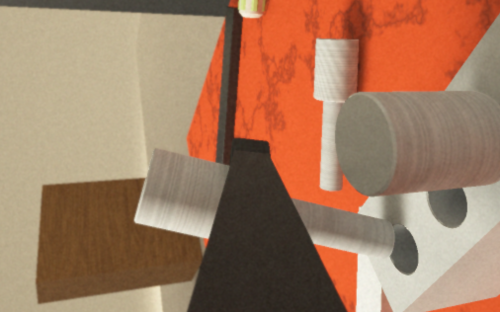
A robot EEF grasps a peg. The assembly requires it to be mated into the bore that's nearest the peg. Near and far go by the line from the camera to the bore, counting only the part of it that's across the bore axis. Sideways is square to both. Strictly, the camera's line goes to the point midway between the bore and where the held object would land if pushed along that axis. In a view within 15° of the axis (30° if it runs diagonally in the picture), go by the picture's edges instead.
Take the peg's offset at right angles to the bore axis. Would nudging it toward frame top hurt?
Yes

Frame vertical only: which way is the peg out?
Toward the top

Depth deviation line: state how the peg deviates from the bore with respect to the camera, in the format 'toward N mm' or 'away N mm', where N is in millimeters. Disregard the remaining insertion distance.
away 2.9 mm

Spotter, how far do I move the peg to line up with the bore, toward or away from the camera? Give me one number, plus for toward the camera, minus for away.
+2.9 mm

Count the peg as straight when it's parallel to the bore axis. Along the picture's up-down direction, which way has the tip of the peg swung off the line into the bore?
Downward

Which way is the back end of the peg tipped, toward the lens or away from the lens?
Away from the lens
